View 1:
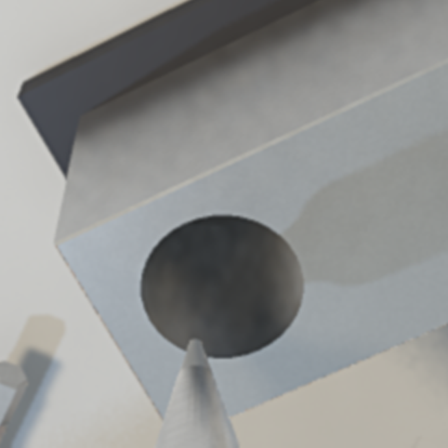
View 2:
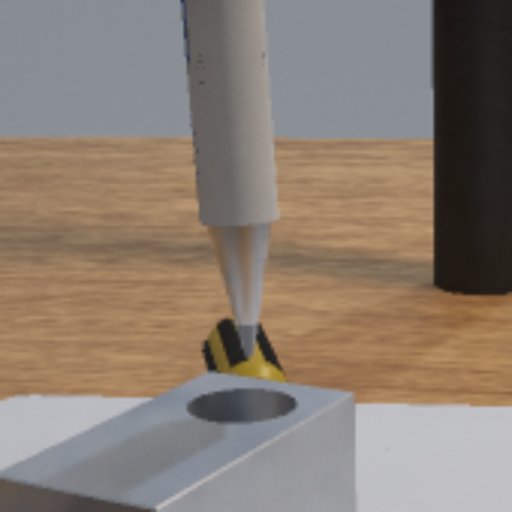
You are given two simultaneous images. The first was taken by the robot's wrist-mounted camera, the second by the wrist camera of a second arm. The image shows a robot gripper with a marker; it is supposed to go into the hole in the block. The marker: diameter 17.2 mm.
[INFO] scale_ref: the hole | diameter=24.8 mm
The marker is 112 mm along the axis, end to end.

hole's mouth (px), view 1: (222, 288)
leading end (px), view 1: (195, 344)
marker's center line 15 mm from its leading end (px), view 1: (196, 418)
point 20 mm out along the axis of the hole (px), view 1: (228, 369)
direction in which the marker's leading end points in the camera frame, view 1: [0.01, -0.36, 0.93]
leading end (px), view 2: (249, 356)
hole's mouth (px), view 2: (241, 405)
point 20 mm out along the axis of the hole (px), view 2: (238, 318)
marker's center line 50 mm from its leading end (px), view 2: (232, 128)
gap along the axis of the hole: 9.8 mm
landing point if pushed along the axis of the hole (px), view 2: (251, 398)
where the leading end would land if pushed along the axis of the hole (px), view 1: (194, 305)
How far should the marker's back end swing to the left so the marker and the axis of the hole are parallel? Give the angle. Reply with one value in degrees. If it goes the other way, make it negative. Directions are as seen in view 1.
-0.4
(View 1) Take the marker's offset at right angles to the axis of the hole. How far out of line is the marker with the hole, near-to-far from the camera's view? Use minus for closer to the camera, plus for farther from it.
+2.8 mm
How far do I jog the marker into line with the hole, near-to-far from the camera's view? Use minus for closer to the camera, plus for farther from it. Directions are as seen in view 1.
-2.8 mm
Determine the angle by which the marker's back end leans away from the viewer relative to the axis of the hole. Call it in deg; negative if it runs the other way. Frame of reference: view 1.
4.2
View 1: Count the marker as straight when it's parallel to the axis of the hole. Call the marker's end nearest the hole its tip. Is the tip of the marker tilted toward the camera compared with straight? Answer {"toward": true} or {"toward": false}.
{"toward": true}
